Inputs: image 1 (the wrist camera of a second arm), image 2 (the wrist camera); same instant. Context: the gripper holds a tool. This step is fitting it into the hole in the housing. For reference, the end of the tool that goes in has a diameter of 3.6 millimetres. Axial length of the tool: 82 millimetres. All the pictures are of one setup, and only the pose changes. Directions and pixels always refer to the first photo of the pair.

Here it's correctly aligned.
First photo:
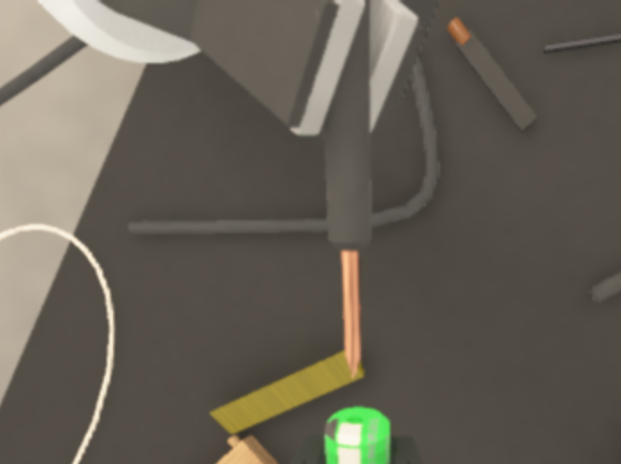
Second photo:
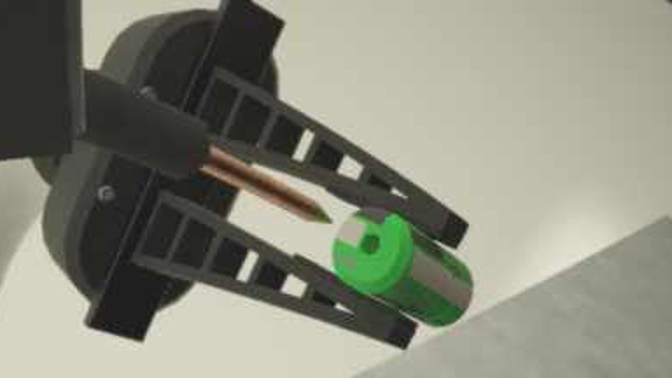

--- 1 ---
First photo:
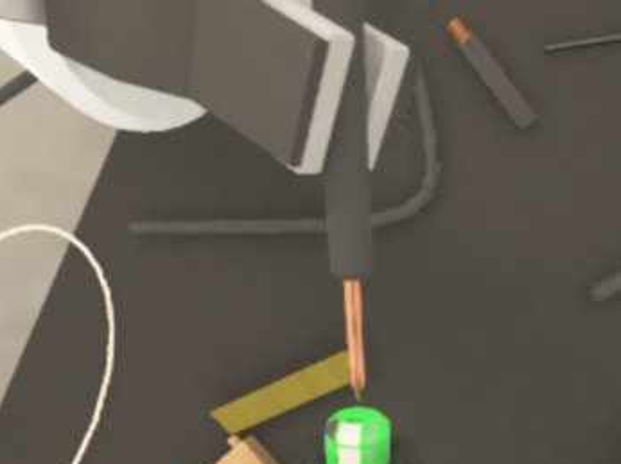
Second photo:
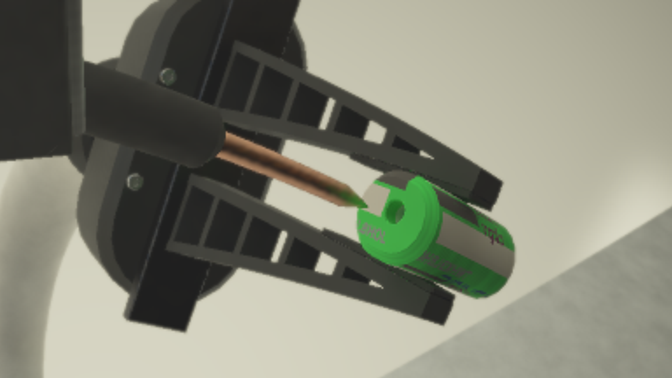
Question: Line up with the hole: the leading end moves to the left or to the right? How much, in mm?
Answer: Left, 1.0 mm

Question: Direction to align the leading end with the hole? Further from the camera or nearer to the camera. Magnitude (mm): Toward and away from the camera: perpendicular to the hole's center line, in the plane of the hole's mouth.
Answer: Further, 0.8 mm
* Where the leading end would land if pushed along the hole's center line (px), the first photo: (359, 420)

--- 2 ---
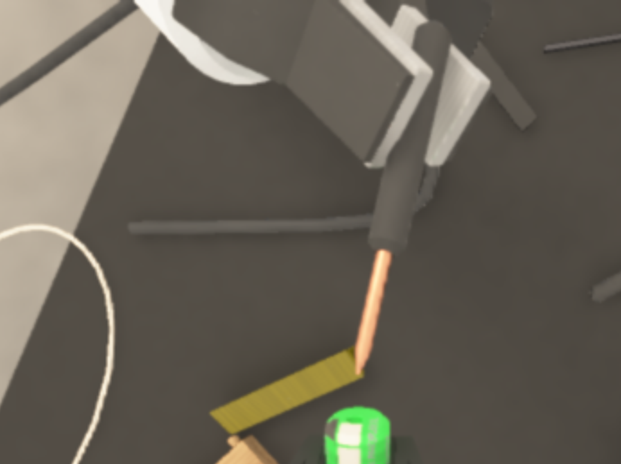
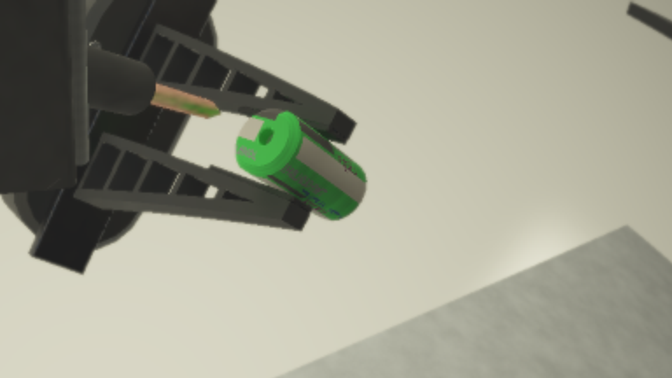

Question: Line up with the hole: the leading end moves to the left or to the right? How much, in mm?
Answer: Left, 0.9 mm

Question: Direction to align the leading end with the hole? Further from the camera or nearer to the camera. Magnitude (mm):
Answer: Further, 0.7 mm
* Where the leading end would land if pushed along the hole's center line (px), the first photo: (358, 420)

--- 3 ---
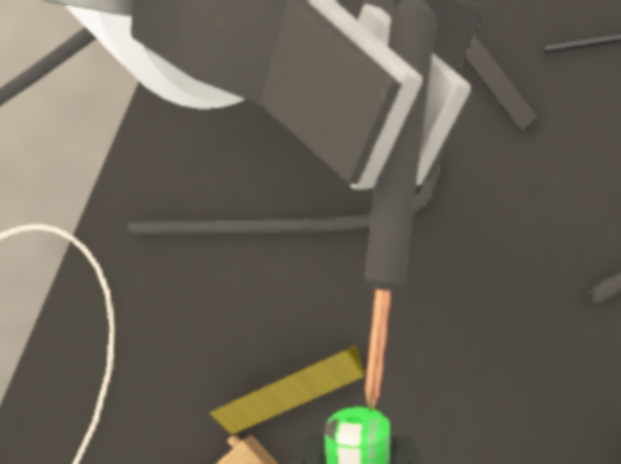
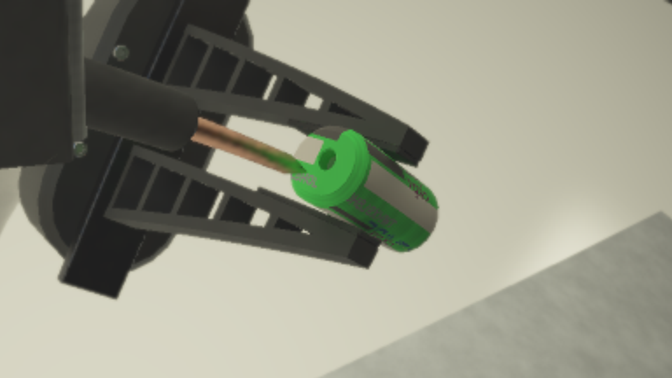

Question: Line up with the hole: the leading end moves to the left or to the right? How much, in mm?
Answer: Left, 3.7 mm

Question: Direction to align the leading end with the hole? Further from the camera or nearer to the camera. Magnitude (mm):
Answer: Further, 1.2 mm
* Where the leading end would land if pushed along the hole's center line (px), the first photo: (370, 421)

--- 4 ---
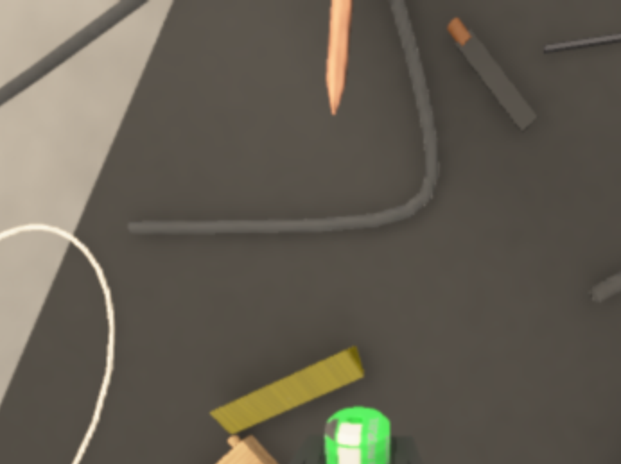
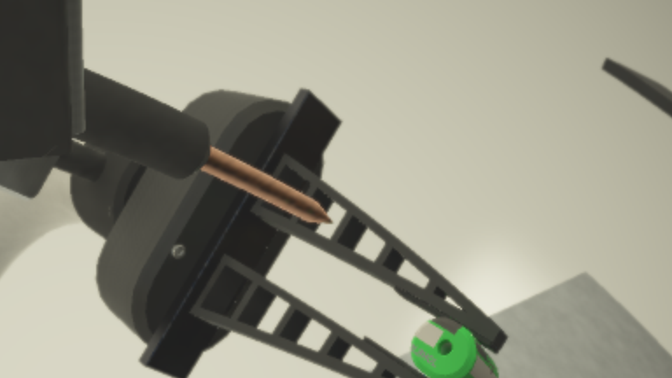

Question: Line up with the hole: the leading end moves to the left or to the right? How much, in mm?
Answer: Right, 2.5 mm

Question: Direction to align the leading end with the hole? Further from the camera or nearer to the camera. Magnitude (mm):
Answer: Nearer, 1.4 mm
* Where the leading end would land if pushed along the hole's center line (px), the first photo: (344, 417)
